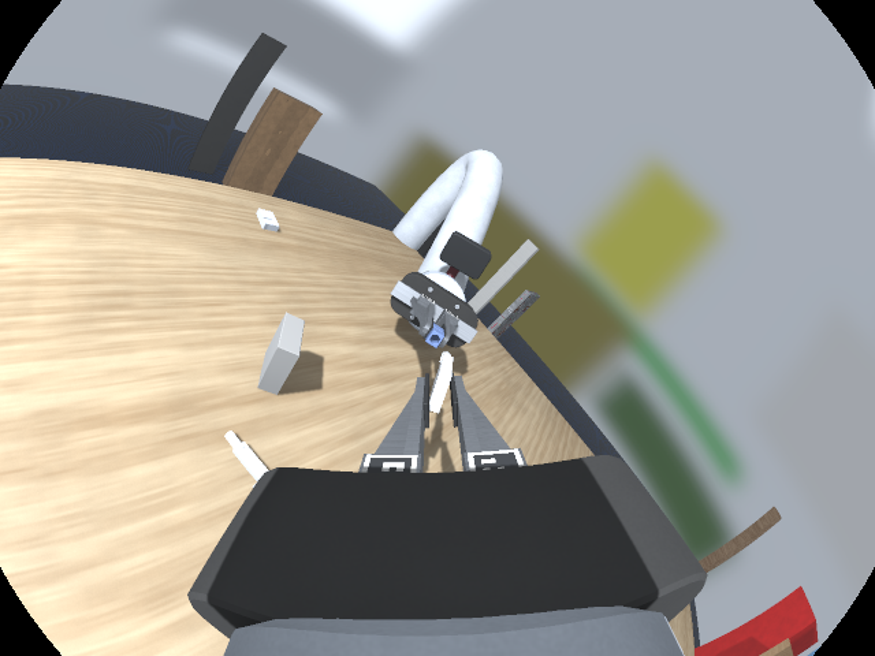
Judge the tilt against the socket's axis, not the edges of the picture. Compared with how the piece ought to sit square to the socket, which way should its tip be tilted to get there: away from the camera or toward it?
Toward it

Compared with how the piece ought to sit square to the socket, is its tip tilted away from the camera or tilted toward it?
Away from the camera

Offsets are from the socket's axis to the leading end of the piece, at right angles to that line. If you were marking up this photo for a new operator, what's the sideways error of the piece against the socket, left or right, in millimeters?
Right, 7 mm

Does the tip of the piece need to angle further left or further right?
Further left

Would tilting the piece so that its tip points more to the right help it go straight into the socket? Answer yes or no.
no

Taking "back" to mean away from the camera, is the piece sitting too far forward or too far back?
too far back
